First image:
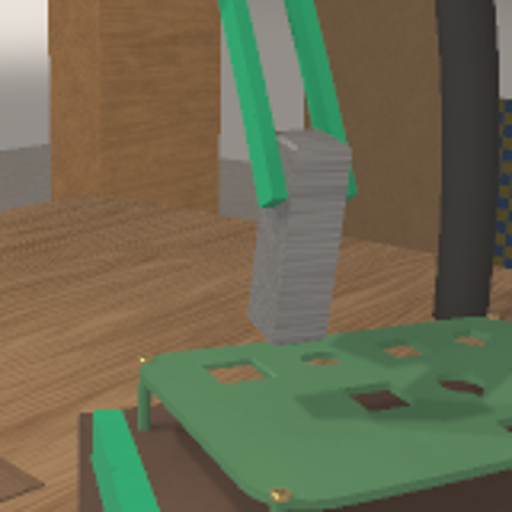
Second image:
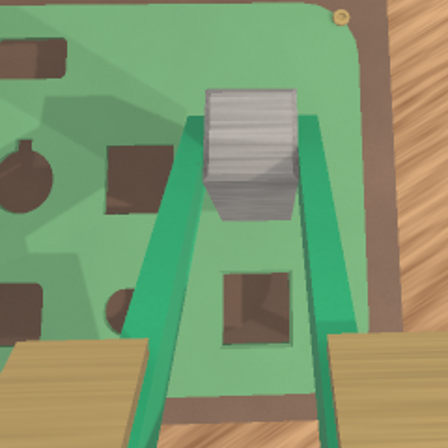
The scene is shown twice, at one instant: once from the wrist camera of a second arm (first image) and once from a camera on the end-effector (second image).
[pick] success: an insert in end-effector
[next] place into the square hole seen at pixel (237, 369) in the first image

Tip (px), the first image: (285, 331)
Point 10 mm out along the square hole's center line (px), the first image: (238, 343)
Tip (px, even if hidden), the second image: (256, 187)
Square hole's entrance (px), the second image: (255, 308)
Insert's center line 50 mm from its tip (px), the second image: (252, 148)
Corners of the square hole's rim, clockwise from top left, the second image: (222, 274), (288, 272), (289, 344), (222, 345)
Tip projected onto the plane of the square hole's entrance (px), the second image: (258, 187)
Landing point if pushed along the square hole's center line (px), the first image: (279, 407)
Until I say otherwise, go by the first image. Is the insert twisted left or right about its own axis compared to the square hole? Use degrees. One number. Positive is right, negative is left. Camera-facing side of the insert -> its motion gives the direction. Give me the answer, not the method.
0
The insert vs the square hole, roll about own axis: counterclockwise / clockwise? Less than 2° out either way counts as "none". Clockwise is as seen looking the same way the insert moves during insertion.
none
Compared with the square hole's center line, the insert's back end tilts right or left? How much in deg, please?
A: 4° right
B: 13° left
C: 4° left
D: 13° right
A
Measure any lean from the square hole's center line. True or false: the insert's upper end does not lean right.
false
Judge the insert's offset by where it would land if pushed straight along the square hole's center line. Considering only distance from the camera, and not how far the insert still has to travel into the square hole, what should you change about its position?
Move it farther from the camera
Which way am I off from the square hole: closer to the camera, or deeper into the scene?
Closer to the camera.
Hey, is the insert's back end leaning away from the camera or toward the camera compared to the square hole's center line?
Toward
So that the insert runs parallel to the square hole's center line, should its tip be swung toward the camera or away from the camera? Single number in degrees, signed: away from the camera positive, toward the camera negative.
-8
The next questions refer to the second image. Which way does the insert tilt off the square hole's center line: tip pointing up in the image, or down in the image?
Down
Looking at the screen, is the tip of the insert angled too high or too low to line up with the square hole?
Too low
